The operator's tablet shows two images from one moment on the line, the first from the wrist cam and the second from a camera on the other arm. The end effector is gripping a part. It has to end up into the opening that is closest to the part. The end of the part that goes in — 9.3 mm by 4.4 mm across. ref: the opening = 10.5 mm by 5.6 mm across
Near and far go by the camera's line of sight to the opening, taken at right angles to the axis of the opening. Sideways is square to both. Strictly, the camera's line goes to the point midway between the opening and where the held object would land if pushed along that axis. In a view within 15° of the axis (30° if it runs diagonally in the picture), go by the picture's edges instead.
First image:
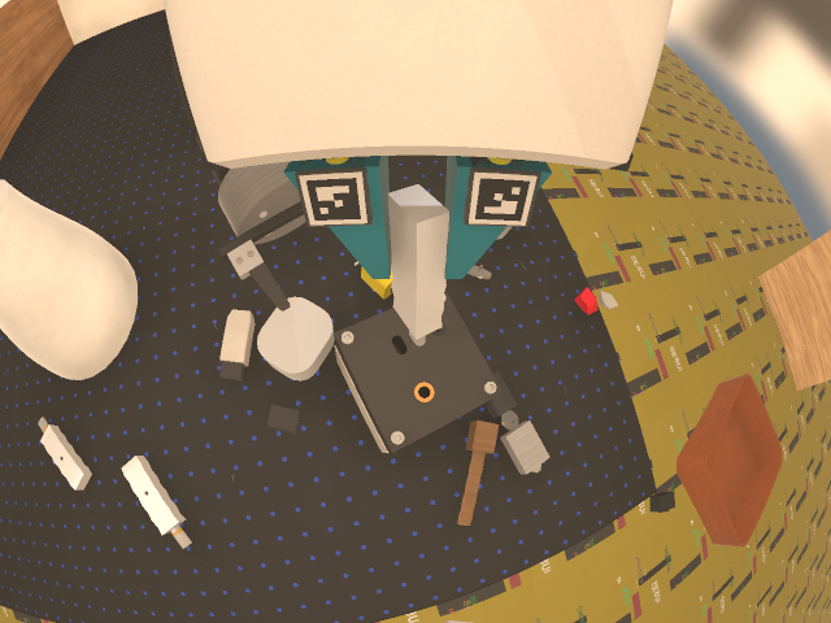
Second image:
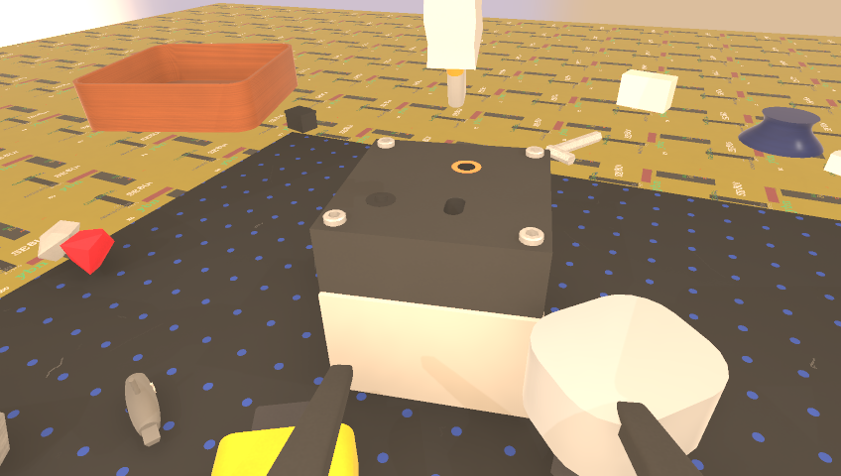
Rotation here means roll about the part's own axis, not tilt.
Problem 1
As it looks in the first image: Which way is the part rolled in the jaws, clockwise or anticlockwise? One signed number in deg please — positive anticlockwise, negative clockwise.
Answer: +30
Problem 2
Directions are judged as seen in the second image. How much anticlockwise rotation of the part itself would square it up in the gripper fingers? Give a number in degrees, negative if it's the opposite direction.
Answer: -30
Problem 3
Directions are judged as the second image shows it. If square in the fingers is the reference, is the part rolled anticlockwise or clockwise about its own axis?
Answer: Anticlockwise
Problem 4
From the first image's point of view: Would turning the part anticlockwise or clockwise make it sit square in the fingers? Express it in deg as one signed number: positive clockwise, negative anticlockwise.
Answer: +30
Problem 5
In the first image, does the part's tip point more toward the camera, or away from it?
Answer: Away
